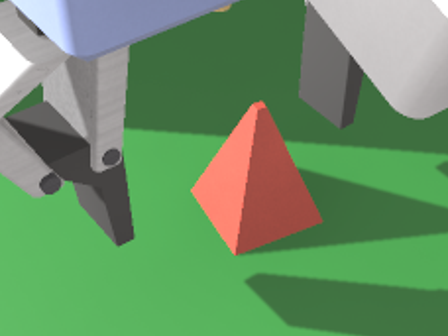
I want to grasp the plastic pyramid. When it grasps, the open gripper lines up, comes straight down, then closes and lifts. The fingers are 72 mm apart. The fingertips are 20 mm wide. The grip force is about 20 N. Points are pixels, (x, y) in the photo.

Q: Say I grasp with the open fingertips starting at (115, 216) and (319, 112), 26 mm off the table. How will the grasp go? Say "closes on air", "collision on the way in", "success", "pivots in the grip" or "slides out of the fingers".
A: success
